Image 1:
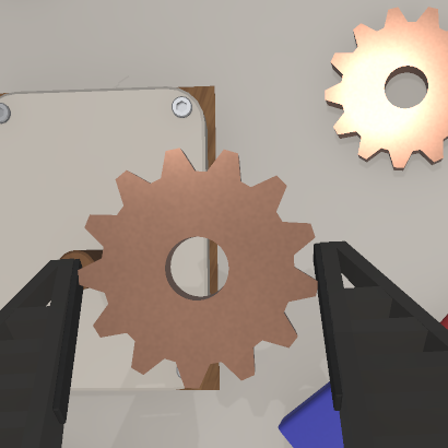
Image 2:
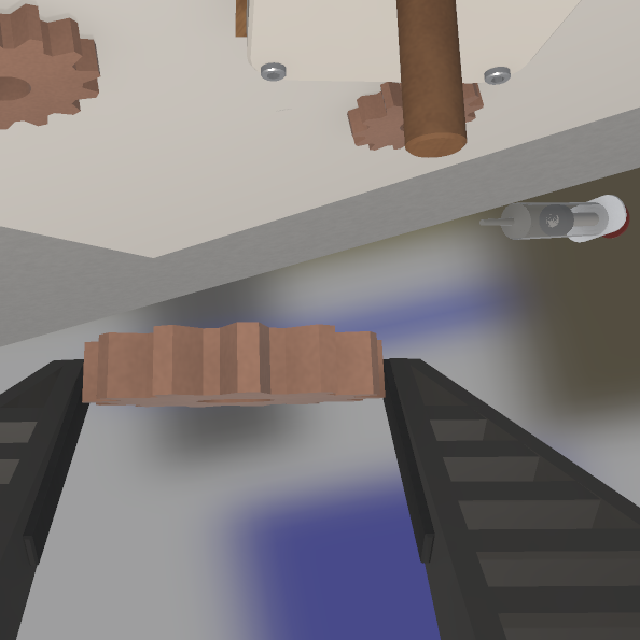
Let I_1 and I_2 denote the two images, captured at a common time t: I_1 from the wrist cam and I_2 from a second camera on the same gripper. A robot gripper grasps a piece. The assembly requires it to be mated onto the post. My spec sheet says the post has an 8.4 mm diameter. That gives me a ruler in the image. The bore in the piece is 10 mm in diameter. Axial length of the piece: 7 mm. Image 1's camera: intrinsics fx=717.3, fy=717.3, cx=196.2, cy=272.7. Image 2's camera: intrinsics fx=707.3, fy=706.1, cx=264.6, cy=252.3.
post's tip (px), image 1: (75, 270)
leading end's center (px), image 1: (200, 266)
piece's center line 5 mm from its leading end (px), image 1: (197, 268)
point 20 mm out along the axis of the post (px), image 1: (47, 274)
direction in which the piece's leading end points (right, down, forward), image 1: [0.09, -0.05, 0.99]
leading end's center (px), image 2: (234, 344)
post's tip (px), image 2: (435, 148)
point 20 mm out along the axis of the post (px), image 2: (445, 290)
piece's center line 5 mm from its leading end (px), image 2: (235, 383)
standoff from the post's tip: 26.9 mm
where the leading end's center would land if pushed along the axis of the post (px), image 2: (234, 149)
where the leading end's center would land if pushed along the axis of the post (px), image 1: (209, 262)
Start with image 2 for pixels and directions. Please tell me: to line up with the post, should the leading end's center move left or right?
right
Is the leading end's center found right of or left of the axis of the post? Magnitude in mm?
left, 27.6 mm
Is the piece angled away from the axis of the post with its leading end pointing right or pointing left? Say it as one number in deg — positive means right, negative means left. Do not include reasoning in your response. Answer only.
-1
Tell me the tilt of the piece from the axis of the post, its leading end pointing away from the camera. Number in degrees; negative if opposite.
+1
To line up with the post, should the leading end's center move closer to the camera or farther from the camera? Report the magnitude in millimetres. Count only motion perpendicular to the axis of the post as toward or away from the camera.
farther, 3.3 mm
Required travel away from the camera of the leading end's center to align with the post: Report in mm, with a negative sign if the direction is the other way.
+3.3
